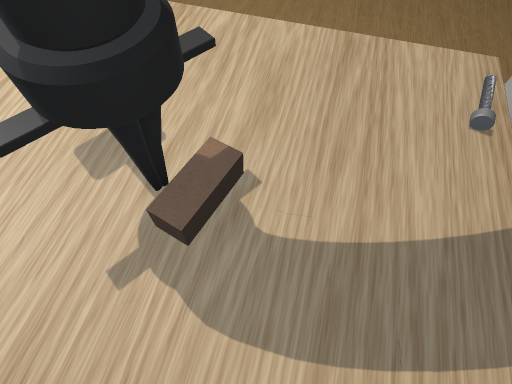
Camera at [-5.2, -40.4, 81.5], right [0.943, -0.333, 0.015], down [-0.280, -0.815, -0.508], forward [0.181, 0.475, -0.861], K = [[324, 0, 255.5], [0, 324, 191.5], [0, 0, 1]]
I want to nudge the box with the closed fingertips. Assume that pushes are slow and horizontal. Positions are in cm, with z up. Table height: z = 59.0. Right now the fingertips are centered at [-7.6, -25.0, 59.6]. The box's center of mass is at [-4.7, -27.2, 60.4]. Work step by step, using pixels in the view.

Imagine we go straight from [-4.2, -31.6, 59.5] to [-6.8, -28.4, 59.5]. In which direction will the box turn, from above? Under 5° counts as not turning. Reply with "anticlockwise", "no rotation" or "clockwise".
Center of mass: [199, 189]
Path: [224, 244] to [178, 216]
Looking along the push, its line passes 2.4 cm left of the center of mass.
Pushing on the left turns it clockwise.
Answer: clockwise
